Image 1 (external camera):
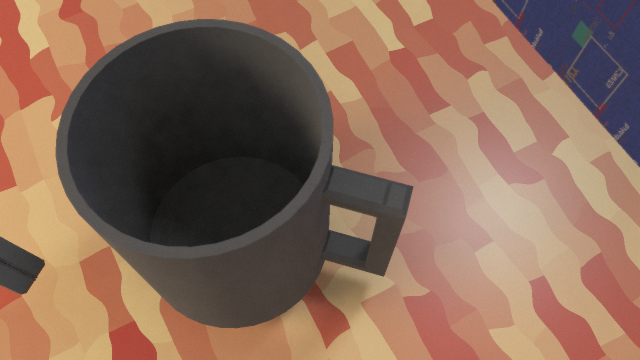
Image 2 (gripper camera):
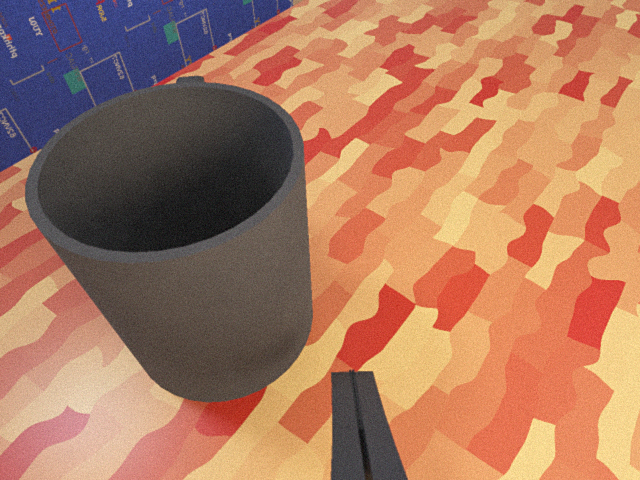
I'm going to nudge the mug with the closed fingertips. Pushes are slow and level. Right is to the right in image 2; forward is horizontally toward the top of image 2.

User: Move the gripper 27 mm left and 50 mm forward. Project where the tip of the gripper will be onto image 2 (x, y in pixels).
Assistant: (282, 276)

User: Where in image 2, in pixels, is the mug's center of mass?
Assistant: (207, 251)

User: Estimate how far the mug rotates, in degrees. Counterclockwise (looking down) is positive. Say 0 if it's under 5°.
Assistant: 13

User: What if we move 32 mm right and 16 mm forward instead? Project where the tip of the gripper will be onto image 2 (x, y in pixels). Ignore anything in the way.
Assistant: (435, 348)

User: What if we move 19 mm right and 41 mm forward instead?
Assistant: (393, 293)

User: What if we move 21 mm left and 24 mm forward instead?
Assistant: (296, 331)

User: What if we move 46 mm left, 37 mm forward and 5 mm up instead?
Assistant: (233, 296)
